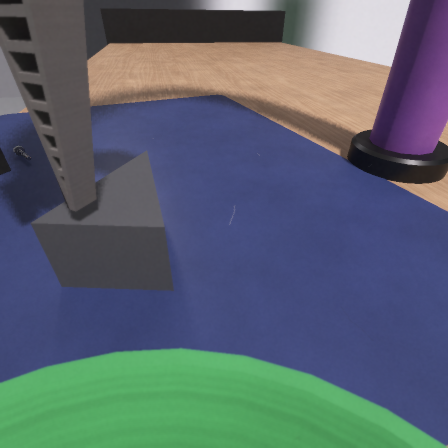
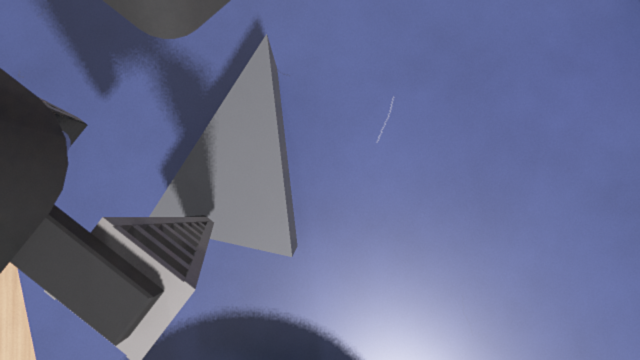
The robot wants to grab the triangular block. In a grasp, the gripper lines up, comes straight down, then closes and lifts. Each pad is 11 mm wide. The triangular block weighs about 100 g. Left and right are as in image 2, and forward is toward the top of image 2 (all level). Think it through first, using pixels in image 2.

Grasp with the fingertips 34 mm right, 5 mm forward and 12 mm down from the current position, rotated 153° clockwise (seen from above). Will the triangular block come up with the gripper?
Open fingertips: (165, 159) and (300, 183)
Their height above the table: 40 mm
Way in: clear.
The fingers overlap it by 3 mm from their tips.
Width at the pads: 44 mm
Once gripped, the pads press on it about 20° from head-on.
Weight: about 100 g
Center of mass: (244, 174), 1 mm horizontally from the middle of where it's gripped
The pads can hold that.
Answer: Yes.
